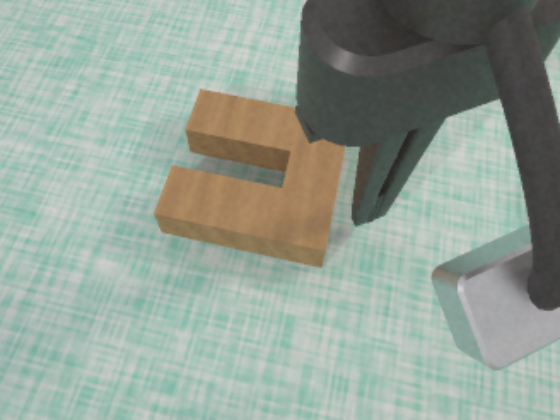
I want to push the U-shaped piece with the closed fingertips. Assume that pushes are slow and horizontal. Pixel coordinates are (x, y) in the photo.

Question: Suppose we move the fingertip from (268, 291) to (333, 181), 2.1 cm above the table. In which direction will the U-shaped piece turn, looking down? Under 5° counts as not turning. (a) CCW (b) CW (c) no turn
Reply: a
